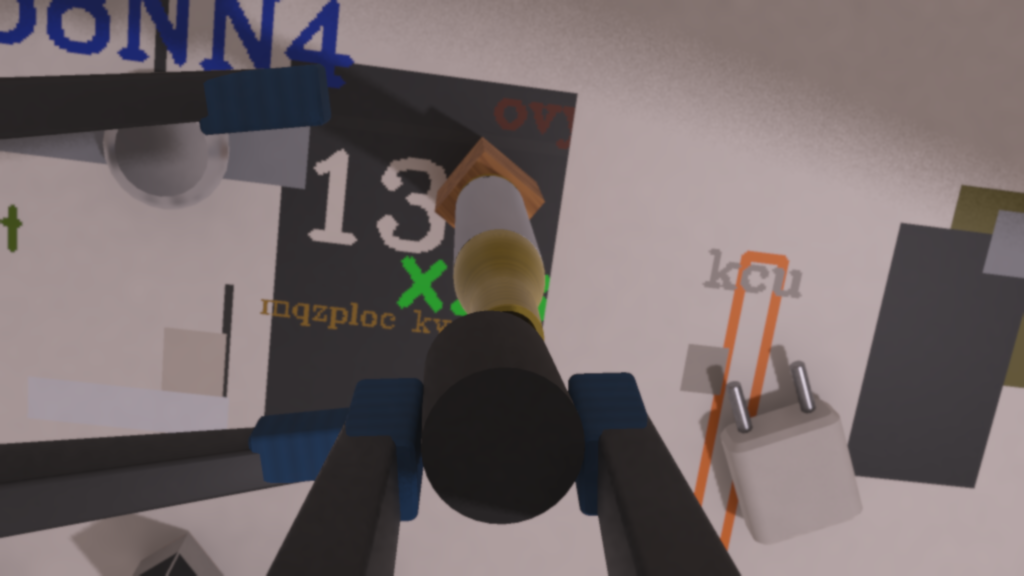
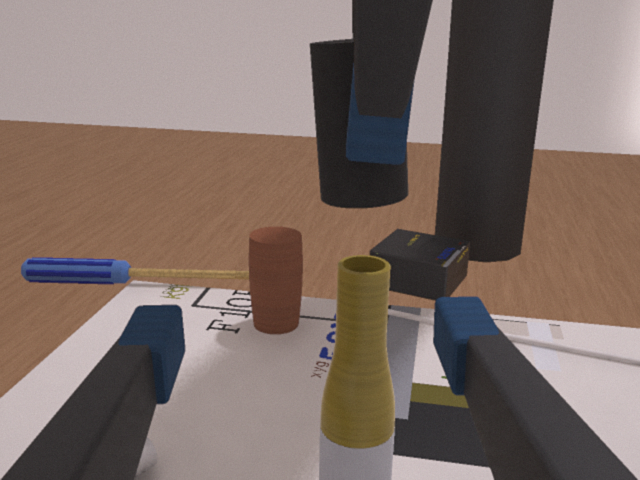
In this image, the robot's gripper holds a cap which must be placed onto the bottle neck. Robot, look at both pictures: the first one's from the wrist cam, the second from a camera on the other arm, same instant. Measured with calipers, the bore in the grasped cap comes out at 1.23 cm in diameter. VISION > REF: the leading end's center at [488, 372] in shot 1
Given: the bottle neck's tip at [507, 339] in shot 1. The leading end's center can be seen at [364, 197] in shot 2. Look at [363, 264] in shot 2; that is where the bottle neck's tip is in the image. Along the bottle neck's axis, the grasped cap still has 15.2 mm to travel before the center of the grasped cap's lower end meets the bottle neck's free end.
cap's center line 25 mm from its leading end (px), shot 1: [500, 434]
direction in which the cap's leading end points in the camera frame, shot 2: [0.07, 0.95, 0.31]
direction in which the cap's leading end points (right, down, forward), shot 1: [-0.08, -0.18, 0.98]
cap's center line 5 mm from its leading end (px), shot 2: [363, 171]
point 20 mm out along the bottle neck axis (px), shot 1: [514, 389]
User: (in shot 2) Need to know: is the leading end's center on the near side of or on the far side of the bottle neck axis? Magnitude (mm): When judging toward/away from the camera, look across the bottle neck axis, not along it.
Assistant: near side, 3.2 mm
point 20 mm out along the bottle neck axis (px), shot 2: [367, 168]
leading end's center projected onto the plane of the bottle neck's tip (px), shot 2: [361, 270]
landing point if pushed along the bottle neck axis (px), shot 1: [485, 336]
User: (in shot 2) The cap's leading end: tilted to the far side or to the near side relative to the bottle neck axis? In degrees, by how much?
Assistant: near side, 2°
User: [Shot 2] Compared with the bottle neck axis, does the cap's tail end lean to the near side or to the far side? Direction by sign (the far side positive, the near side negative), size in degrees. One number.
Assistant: 2
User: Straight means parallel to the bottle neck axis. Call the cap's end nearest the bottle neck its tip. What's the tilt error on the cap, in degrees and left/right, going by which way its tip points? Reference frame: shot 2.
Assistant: 5° right
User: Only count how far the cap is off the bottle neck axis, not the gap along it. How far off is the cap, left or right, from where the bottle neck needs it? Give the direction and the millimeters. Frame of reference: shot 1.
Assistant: 3.1 mm left
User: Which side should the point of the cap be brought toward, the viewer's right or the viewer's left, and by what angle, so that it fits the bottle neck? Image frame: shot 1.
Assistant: The viewer's right, 2°
